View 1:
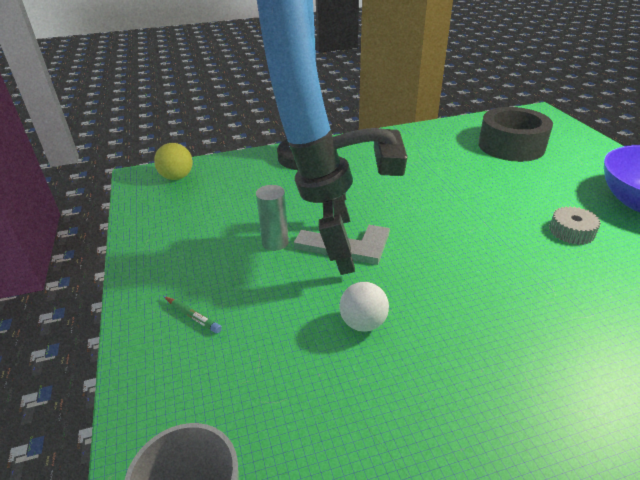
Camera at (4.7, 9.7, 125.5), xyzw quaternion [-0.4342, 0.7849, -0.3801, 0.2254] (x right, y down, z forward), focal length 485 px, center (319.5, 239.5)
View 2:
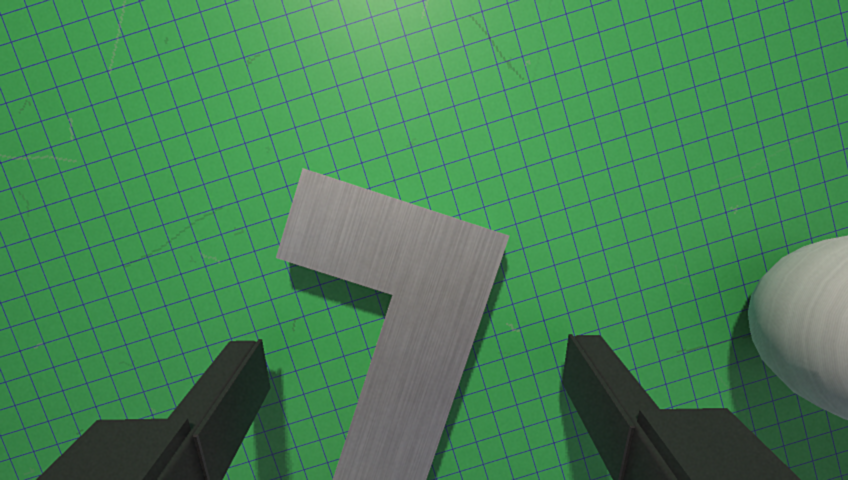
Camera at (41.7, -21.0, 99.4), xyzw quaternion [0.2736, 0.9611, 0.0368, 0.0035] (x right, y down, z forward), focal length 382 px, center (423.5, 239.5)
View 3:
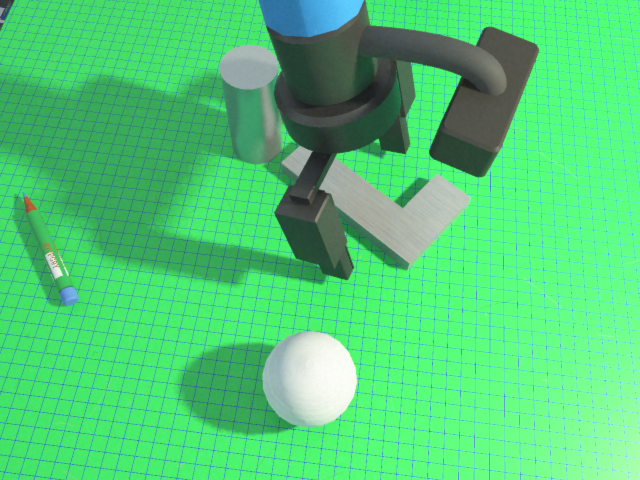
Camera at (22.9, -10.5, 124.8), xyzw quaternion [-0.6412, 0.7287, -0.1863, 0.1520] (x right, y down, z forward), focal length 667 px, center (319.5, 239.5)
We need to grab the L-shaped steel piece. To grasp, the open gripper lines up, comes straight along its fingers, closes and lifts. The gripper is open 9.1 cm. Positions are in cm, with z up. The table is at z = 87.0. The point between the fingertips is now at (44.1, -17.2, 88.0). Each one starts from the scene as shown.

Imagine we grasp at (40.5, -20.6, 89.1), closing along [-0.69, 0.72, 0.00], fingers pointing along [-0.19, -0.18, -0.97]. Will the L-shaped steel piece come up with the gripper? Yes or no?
No

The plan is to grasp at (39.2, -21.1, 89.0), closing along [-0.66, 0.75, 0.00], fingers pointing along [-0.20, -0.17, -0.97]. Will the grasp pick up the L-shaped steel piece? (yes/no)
no

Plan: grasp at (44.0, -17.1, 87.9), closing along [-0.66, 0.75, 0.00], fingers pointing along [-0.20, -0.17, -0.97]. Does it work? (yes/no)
yes

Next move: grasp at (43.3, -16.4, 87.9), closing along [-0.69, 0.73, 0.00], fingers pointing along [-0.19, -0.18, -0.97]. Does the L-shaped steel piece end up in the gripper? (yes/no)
yes

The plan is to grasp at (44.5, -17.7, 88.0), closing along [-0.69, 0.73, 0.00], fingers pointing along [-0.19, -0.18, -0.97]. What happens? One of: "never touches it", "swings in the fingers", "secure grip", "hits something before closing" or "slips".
secure grip

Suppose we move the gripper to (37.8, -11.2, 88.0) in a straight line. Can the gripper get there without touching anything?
No

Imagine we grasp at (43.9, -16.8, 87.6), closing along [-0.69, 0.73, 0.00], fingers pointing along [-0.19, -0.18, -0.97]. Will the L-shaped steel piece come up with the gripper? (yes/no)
yes

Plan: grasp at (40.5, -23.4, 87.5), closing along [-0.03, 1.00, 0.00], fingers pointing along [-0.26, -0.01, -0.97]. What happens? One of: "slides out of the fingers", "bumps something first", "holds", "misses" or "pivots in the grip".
bumps something first

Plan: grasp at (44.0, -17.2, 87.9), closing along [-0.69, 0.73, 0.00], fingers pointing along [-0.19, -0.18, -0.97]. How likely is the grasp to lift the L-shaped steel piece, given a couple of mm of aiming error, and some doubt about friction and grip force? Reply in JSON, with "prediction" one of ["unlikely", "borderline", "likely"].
{"prediction": "likely"}

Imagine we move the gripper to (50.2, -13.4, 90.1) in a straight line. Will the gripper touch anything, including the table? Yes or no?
No
